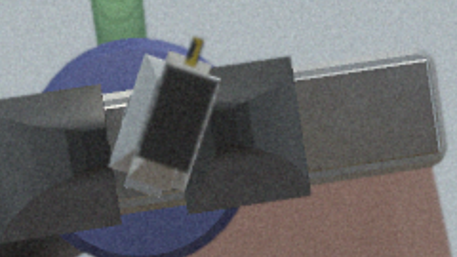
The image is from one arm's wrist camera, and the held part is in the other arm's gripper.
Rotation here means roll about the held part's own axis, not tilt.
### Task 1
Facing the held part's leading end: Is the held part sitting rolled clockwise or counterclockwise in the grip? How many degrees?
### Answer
27° clockwise
